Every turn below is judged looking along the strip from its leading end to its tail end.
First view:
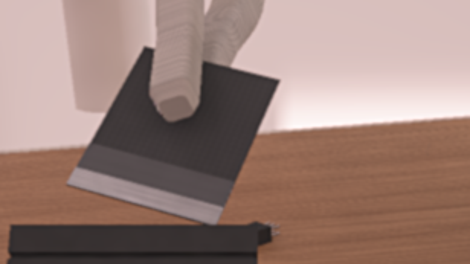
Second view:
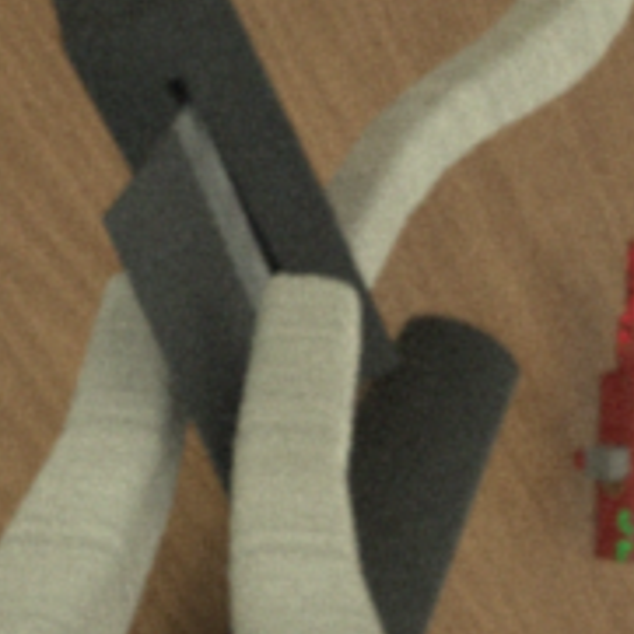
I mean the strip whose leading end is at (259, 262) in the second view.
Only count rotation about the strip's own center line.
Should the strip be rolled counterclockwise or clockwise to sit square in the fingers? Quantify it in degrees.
Counterclockwise, 23 degrees

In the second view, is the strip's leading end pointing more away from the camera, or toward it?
Away

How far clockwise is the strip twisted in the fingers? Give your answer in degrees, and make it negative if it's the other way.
23

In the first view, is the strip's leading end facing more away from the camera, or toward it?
Toward
